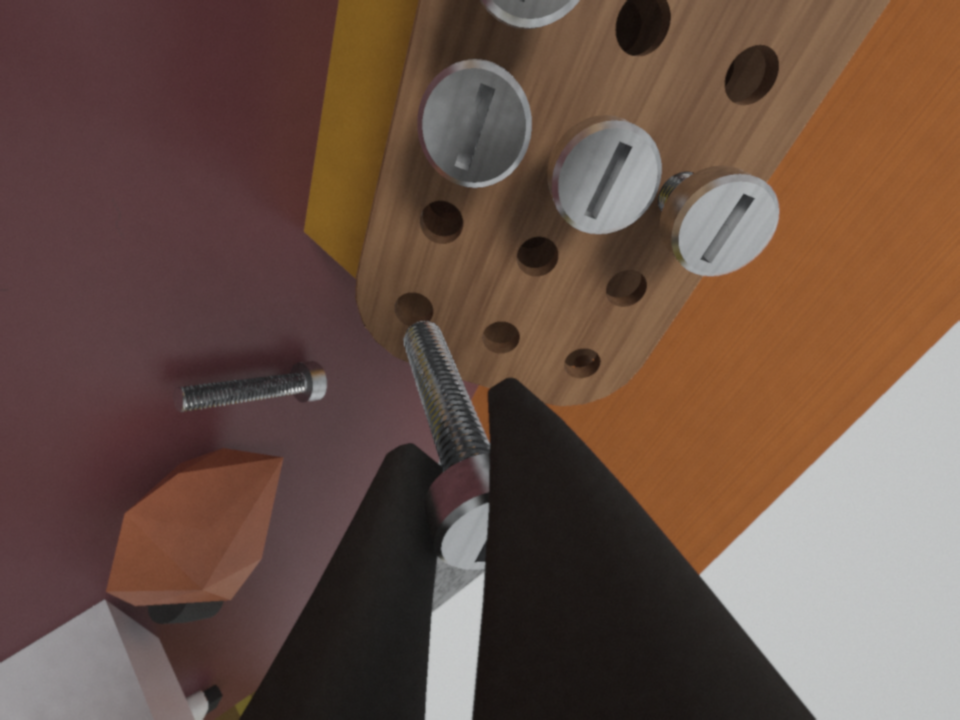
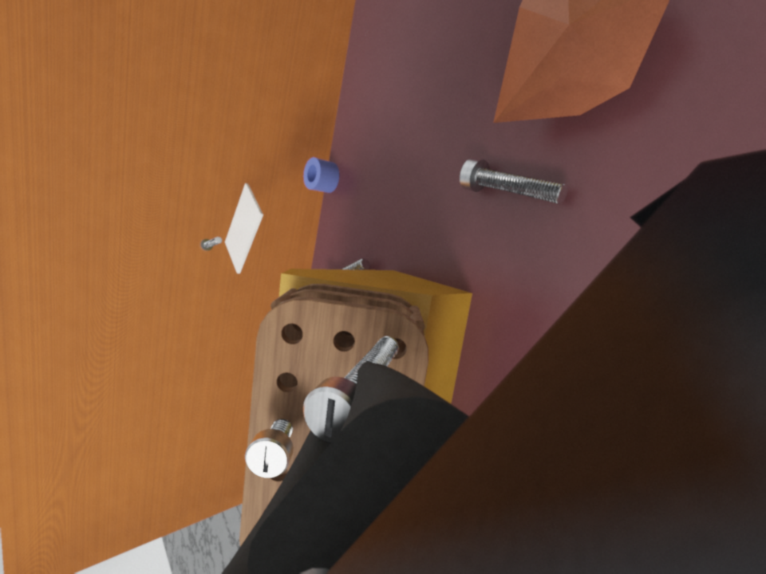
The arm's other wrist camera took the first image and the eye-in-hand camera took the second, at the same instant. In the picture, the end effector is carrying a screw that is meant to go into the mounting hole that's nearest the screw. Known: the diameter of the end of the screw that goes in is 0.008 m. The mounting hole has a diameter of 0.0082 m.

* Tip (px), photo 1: (422, 336)
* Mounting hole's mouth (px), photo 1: (413, 310)
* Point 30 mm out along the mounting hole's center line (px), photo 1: (389, 400)
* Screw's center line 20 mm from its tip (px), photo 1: (444, 396)
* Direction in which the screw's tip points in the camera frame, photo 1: [-0.29, -0.55, 0.78]
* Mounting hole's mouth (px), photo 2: (395, 348)
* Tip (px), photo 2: (388, 346)
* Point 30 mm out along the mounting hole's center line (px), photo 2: (397, 383)
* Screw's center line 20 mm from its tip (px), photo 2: (369, 369)
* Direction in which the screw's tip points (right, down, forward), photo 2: [0.31, -0.21, 0.93]
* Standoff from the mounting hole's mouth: 5 mm
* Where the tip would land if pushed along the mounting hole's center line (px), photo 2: (388, 341)
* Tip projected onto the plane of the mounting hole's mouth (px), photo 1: (424, 324)
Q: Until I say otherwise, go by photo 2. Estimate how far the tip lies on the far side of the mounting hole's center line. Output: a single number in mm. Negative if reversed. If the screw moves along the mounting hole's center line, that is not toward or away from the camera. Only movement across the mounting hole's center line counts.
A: -3
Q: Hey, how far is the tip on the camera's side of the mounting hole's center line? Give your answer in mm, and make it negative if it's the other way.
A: 3
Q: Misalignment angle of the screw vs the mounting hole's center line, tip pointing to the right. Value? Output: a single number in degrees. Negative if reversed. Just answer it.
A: 17
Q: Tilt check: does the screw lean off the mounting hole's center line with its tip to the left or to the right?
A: Right
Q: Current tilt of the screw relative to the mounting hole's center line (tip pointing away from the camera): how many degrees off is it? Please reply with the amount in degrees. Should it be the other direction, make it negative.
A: -2
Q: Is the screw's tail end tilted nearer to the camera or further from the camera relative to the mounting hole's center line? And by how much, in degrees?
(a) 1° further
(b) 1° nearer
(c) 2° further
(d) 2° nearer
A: c
